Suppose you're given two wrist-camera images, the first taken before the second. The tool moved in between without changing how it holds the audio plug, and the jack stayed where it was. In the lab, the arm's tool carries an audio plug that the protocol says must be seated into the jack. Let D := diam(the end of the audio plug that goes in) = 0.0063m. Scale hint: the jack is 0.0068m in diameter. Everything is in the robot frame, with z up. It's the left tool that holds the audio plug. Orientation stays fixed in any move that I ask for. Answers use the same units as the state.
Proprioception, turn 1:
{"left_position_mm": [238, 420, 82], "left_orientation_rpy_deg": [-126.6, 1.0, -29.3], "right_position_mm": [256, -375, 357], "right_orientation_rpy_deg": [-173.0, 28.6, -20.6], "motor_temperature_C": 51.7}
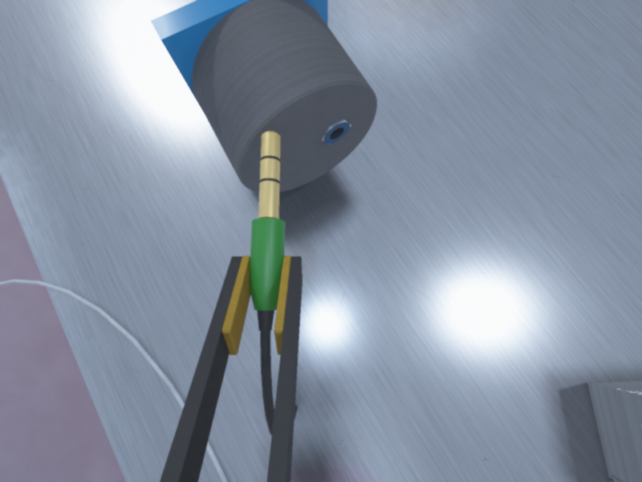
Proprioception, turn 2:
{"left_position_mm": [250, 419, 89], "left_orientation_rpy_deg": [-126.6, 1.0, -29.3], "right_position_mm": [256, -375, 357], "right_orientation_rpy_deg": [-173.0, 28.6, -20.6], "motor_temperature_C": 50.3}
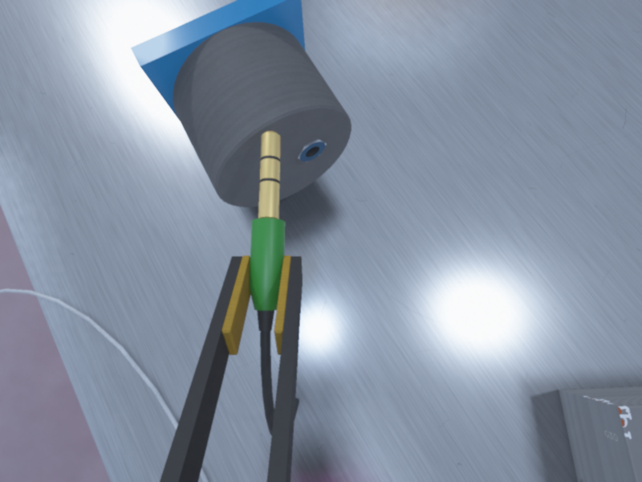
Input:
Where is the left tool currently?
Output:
[250, 419, 89]
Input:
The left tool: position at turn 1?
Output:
[238, 420, 82]
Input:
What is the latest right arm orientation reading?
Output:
[-173.0, 28.6, -20.6]
